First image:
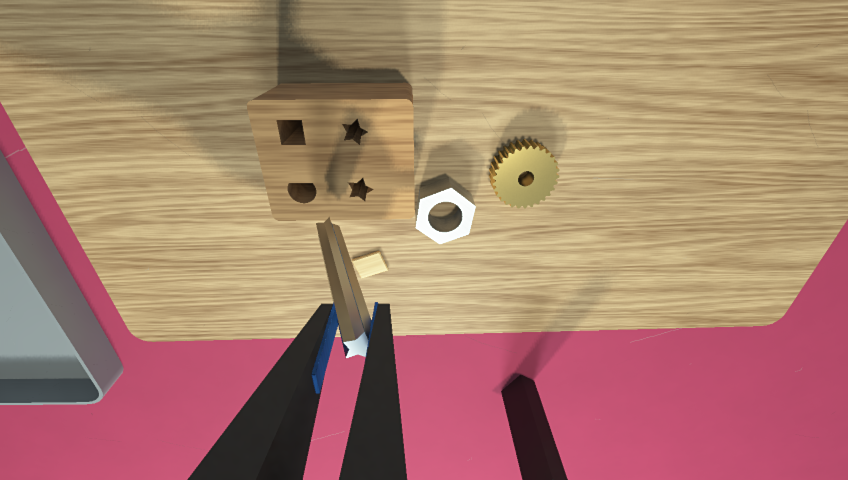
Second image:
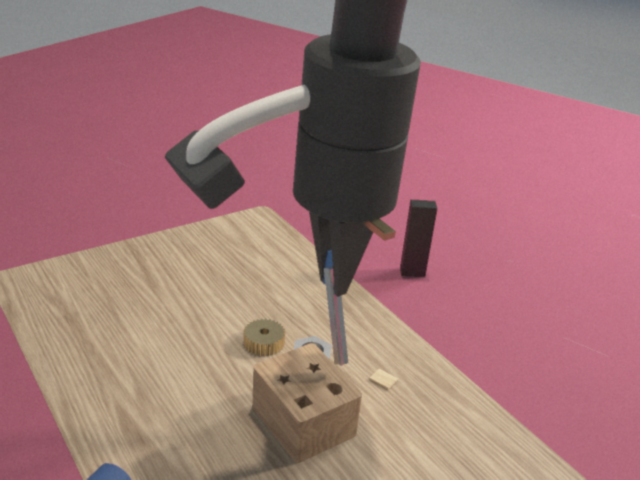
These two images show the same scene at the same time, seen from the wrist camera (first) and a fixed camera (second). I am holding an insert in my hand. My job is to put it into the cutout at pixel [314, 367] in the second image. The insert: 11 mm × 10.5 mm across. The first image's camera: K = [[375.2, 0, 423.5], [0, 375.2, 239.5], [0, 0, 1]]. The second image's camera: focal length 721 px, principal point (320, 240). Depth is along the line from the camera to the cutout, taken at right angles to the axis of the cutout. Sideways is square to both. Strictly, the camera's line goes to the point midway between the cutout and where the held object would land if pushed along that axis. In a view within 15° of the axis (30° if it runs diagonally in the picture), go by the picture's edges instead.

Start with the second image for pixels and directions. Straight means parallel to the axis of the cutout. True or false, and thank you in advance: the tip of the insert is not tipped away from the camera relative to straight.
True

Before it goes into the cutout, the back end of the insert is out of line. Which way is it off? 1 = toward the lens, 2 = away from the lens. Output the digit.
2

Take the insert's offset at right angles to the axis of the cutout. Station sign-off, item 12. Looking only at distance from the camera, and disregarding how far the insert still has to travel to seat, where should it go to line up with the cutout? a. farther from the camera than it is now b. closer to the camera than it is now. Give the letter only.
a

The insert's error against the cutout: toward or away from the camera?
Toward

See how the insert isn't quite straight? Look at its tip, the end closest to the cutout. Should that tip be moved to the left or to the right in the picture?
Left

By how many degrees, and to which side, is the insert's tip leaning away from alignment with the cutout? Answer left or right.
11 degrees, right

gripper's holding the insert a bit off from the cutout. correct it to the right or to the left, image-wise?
to the left
